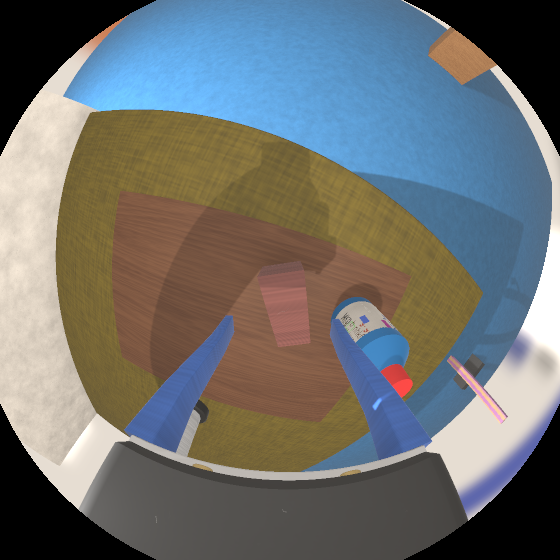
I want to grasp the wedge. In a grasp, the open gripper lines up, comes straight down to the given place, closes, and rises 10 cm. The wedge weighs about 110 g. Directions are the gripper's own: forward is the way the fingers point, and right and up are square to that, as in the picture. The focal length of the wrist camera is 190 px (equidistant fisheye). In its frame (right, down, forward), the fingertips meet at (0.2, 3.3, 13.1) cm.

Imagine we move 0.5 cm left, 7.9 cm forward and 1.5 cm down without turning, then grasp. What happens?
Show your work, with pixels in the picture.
Open fingertips: (247, 300) and (310, 302)
Their height above the table: 1.9 cm
Way in: clear.
The fingers overlap it by 1.4 cm from their tips.
Width at the pads: 4.5 cm
Once gripped, the pads press on it about 5° from head-on.
Weight: about 110 g
Center of mass: (286, 300), 0.2 cm horizontally from the middle of where it's gripped
The pads can hold that.
Answer: It's held firmly, and lifts cleanly.
